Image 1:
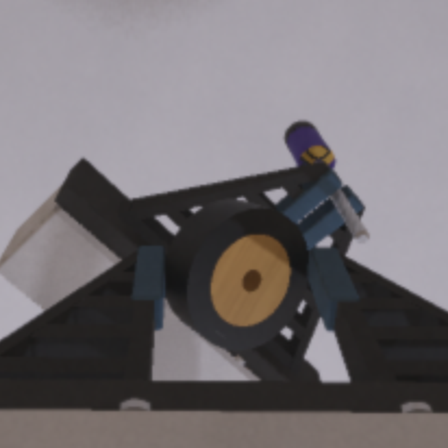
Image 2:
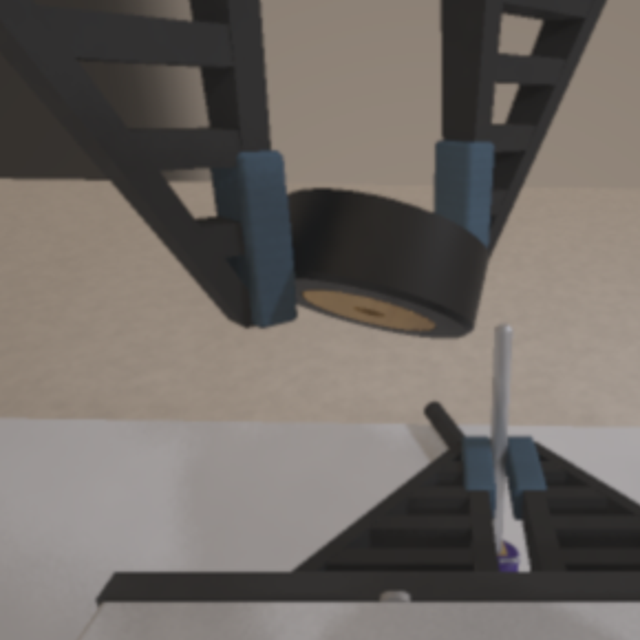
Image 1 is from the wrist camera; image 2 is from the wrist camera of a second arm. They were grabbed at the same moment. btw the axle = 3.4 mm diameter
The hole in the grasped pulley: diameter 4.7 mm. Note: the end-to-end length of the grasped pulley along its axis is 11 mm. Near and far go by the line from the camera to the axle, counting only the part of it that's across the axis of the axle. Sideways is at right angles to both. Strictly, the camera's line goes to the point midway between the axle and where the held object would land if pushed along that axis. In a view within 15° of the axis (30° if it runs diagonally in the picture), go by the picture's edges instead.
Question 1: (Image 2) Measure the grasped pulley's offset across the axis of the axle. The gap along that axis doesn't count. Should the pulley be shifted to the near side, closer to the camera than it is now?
No
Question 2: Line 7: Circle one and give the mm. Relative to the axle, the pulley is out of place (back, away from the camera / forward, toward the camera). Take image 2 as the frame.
Forward, toward the camera, 24.5 mm
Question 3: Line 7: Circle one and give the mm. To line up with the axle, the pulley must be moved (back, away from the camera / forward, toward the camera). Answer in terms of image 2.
Back, away from the camera, 24.5 mm
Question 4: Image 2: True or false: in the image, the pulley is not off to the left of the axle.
False
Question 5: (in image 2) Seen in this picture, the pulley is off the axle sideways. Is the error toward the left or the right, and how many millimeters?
Toward the left, 21.1 mm
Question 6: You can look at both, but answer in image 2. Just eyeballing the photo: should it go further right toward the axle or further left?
It should go further right.
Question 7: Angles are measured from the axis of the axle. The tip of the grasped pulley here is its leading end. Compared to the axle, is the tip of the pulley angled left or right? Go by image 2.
Left.
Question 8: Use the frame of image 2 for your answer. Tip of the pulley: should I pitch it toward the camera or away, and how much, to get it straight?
Away, 28°
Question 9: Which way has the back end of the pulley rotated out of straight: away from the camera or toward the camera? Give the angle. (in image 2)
Away from the camera, 28°
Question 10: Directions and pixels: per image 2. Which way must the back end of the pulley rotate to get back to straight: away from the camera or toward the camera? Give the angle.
Toward the camera, 28°
